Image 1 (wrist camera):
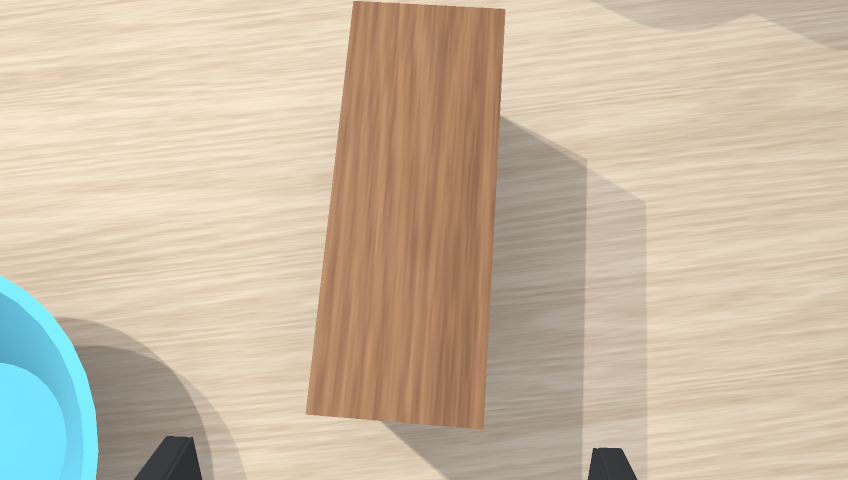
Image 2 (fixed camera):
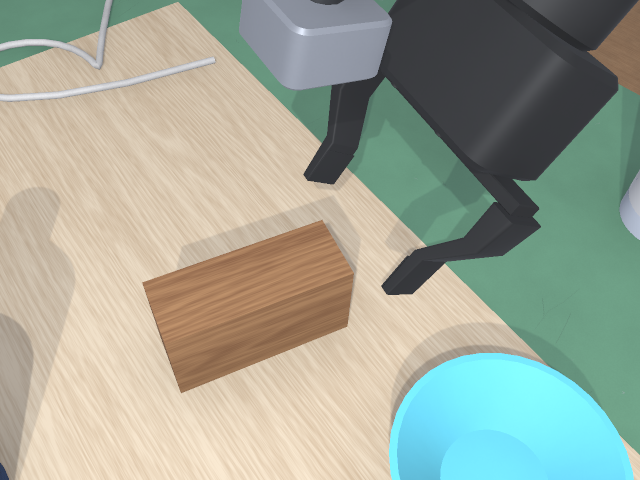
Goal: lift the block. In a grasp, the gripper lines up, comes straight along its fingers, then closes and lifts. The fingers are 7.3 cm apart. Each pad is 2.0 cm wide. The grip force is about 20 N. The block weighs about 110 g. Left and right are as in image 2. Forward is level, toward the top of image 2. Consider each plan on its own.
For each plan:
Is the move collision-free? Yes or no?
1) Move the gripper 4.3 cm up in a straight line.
Yes
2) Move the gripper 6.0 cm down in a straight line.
No
